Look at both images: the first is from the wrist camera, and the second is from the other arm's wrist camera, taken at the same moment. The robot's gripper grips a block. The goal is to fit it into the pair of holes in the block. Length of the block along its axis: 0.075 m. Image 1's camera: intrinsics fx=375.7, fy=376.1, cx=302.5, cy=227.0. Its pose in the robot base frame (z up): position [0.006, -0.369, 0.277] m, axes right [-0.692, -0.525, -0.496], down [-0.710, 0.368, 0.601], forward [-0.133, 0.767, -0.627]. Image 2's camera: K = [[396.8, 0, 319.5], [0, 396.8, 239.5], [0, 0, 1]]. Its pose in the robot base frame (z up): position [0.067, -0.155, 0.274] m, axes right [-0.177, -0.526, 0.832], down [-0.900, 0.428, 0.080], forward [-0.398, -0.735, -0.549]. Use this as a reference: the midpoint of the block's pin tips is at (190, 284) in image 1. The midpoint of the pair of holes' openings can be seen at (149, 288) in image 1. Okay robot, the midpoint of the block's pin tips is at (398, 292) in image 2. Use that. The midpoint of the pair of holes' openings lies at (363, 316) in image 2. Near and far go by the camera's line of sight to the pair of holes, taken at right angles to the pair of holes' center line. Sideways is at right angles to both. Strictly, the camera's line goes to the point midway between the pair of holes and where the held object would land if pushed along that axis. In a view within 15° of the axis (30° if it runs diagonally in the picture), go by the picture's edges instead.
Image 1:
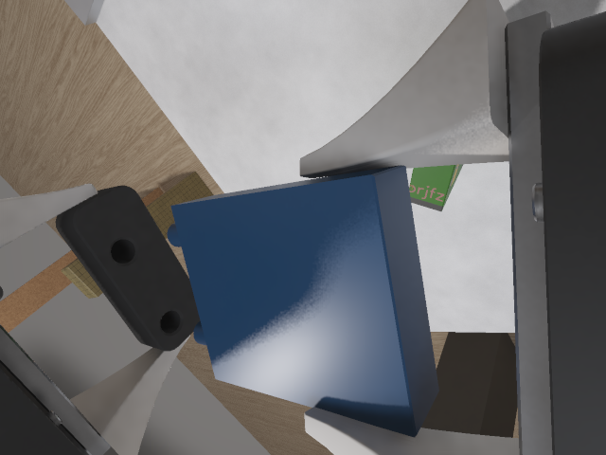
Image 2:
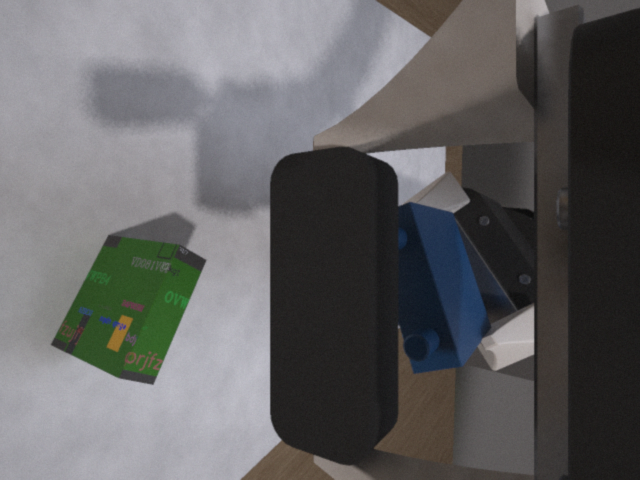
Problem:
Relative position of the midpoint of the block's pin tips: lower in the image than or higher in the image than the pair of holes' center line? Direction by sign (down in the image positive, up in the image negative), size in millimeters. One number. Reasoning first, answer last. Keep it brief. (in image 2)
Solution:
Leading end at (398, 292), pair of holes at (363, 316)
Gap along the axis ≈ 26.2 mm
Pushed straight in, it lands at (358, 304)
Its miss has a component of 13.6 px up in the image
Scale that way ≈ 4.21 px/mm
Offset = 13.6 / 4.21 = 3.2 mm
Final answer: -3.2
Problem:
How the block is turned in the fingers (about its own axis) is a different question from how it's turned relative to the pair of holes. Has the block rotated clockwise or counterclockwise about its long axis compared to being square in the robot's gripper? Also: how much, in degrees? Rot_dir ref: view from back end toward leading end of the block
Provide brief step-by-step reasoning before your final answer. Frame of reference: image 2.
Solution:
Across its leading end, its midline runs from (378, 226) to (419, 361)
Square in the fingers, that would run from (364, 234) to (436, 356)
So it's rolled about 15° counterclockwise
Final answer: 15° counterclockwise
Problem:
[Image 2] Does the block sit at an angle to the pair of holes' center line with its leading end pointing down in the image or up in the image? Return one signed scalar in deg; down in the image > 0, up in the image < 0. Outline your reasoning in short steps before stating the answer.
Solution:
Leading end at (398, 292)
50 mm back along its center line: (440, 277)
If it were straight, that would be at (444, 278)
The difference has a component of 2.0 px up in the image
At about 2.51 px/mm, that's 2.0 / 2.51 = 0.8 mm
Its back end leans asin(0.8 / 50) = 1° that way, so its leading end points down in the image
Final answer: 1
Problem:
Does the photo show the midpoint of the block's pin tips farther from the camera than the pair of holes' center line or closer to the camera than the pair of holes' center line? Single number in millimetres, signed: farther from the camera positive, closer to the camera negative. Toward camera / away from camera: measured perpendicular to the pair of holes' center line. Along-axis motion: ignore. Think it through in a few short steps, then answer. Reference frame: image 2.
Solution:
Image 2: leading end at (398, 292), pair of holes at (363, 316)
Image 1: leading end at (190, 284), pair of holes at (149, 288)
Let g be the gap along the axis, d the offset away from image 2's camera, and s the offset downward in image 2
s ≈ -3.2 mm
In image 2 it looks 12.2 mm out along the axis: 0.48 g - 0.88 d - 0.03 s = 12.2
In image 1 it looks 12.0 mm out along the axis: 0.49 g + 0.79 d + 0.37 s = 12.0
Solving: g = 26.1 mm, d = 0.5 mm
Final answer: 0.5
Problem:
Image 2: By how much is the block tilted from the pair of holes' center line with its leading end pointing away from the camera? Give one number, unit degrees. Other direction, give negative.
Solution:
-2
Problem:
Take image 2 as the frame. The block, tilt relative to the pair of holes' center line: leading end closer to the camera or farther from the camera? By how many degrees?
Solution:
2° closer
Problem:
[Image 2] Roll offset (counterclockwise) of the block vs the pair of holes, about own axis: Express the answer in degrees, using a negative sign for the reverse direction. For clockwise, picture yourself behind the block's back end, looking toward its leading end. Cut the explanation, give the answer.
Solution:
-18
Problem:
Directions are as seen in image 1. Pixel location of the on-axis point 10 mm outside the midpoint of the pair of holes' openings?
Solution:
(163, 290)
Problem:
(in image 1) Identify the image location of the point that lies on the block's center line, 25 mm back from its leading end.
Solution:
(243, 287)
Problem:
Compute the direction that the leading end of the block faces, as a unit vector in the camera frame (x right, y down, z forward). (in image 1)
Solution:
[-0.79, 0.05, 0.61]
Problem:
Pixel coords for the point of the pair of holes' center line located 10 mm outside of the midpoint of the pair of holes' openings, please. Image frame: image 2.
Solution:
(380, 310)
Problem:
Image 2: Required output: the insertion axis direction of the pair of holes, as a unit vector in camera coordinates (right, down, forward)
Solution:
[-0.54, 0.00, -0.84]
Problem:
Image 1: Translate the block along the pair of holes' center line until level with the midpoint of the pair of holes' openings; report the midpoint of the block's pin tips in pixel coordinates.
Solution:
(148, 279)
